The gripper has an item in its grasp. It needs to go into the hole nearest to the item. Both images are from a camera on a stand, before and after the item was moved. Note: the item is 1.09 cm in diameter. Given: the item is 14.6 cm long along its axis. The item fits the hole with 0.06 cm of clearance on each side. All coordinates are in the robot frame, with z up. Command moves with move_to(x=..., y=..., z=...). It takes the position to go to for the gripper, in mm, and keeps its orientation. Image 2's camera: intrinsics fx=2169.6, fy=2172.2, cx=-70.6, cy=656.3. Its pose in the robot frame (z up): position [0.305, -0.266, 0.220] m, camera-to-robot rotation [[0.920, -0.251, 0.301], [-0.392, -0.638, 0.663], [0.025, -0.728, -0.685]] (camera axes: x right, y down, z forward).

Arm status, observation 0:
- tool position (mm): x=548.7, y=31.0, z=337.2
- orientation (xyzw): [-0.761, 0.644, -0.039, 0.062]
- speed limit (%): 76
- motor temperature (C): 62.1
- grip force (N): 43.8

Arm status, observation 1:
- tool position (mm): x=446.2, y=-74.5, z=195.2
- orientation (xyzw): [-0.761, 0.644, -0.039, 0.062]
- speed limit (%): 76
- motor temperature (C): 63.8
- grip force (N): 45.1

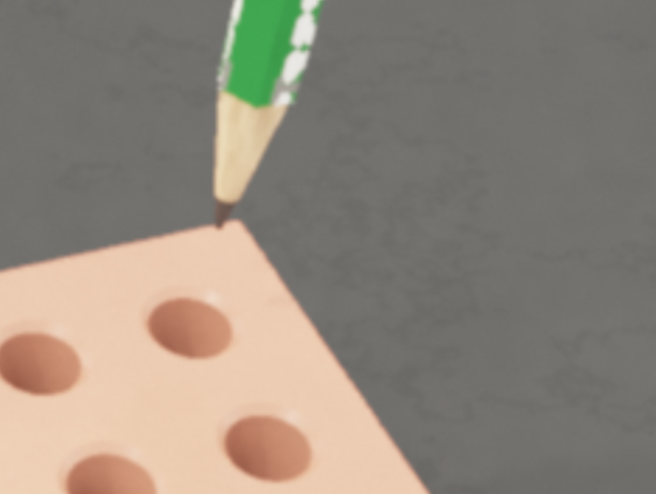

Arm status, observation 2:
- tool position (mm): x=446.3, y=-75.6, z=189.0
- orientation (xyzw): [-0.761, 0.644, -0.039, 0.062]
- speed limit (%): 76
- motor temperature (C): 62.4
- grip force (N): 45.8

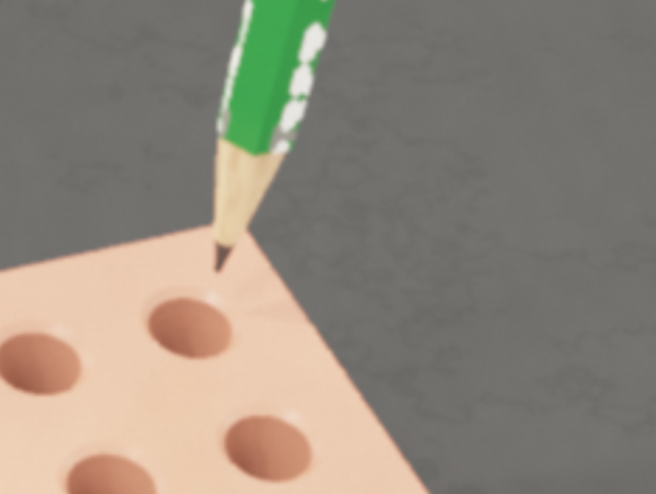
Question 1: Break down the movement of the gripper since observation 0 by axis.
x=-102.4, y=-106.6, z=-148.2
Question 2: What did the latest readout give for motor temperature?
62.4 C
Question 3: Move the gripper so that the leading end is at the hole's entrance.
move_to(x=443.9, y=-74.7, z=180.6)
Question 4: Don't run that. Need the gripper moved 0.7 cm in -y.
move_to(x=446.3, y=-82.6, z=189.0)
